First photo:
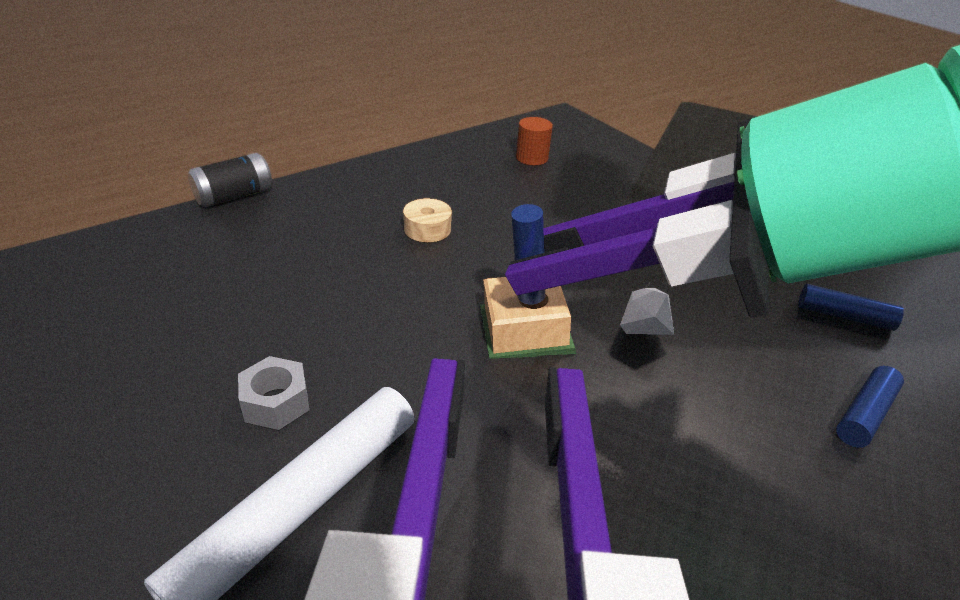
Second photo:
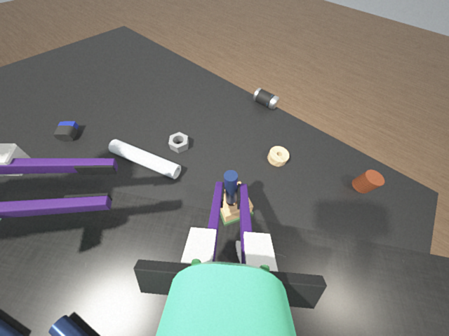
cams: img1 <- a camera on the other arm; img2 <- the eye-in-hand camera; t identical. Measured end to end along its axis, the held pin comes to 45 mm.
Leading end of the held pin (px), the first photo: [531, 294]
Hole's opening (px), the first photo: [533, 299]
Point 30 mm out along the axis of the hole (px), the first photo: [534, 246]
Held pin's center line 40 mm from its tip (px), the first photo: [527, 224]
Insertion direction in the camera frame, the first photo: [0.04, 0.76, 0.64]
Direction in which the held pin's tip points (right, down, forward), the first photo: [0.09, 0.74, 0.67]
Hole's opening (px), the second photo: [231, 200]
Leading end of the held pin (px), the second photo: [231, 198]
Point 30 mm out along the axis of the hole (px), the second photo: [233, 187]
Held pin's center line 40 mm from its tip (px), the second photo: [230, 178]
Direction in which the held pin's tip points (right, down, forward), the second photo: [0.04, 0.63, 0.78]
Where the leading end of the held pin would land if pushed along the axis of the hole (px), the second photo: [230, 199]
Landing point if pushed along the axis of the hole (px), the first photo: [531, 300]
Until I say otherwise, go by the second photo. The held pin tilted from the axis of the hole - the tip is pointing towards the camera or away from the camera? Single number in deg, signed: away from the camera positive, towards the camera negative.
-2
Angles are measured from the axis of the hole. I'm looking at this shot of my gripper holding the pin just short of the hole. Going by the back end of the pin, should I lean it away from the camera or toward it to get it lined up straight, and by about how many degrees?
Toward the camera, 2°
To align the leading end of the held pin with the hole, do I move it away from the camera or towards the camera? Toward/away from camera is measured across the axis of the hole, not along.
Towards
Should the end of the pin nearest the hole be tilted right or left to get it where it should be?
left
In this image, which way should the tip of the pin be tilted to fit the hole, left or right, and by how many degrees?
Left, 3 degrees
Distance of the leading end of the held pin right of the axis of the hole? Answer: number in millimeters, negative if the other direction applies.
-0.9
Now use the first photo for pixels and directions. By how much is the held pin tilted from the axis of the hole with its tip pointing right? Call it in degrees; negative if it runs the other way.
3
